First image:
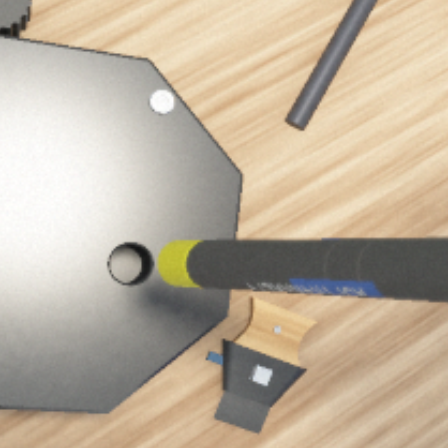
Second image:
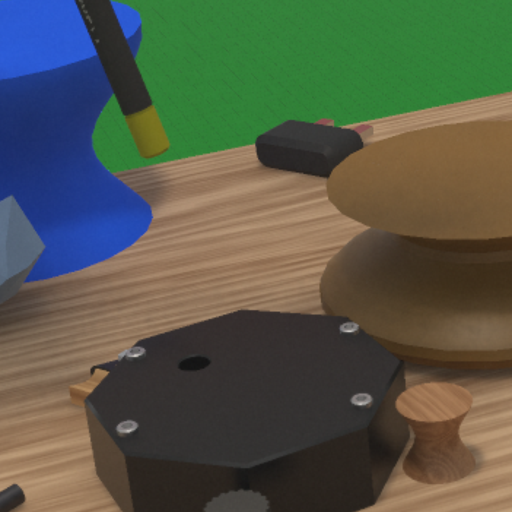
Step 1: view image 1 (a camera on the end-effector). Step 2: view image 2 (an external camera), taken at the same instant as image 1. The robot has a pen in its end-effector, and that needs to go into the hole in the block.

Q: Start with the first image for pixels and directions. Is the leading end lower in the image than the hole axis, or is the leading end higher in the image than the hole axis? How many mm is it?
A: Lower, 1 mm
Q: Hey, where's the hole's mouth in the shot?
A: (131, 263)
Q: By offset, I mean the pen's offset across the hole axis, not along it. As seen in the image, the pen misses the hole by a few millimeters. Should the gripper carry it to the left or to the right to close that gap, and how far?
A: To the left, 3 mm
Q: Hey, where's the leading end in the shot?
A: (178, 263)
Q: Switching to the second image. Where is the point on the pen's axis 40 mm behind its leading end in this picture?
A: (103, 26)
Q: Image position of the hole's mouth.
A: (194, 362)
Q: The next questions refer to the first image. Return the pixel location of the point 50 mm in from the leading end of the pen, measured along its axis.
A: (301, 266)
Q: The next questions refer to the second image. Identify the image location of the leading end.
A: (156, 153)
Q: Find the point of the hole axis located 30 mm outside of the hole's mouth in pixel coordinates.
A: (181, 274)
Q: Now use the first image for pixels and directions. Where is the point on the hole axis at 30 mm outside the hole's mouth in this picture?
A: (143, 262)
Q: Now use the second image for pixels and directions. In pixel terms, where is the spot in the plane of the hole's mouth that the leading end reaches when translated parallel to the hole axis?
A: (186, 361)
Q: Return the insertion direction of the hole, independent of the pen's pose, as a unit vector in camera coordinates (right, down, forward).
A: [0.08, 0.92, 0.38]
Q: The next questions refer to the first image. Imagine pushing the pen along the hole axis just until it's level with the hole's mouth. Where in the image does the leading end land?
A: (142, 266)
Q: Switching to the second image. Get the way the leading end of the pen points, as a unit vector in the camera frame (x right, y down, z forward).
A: [0.34, 0.89, 0.28]
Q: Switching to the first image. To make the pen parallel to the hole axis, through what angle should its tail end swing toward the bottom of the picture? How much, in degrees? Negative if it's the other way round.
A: -1
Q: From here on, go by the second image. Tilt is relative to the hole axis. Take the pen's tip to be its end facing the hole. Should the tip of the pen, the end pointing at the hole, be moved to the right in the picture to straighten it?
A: No
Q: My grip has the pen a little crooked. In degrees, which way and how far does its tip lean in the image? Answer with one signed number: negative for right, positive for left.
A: -14°
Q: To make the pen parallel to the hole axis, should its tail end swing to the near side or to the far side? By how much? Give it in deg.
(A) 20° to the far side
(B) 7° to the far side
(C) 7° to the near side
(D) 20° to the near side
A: C
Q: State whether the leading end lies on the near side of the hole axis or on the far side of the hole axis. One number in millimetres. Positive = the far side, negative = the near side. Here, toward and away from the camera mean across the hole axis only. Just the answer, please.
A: 2
